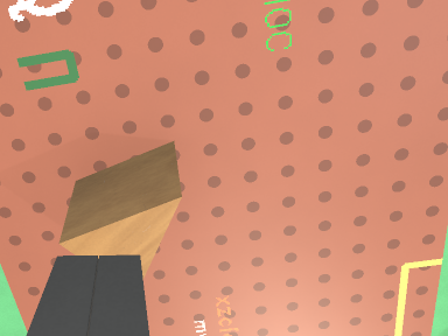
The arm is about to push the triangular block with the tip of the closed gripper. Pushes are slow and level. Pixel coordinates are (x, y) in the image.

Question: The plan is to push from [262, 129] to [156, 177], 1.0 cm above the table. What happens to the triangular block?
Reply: It slides, and turns counterclockwise by about 25° (seen from above).
